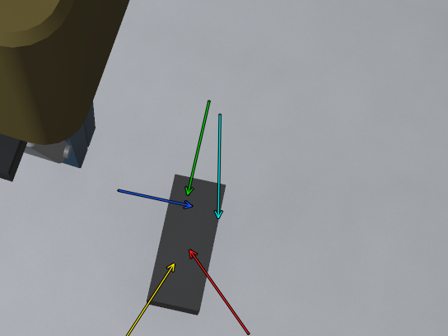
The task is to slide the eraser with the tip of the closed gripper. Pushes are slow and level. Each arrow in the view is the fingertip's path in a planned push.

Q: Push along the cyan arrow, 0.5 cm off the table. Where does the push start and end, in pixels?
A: From (220, 114) to (218, 217)

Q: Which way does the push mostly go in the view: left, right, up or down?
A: down

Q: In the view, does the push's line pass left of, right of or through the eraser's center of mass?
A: Right of it

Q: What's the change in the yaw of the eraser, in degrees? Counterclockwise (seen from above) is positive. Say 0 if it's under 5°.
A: -13
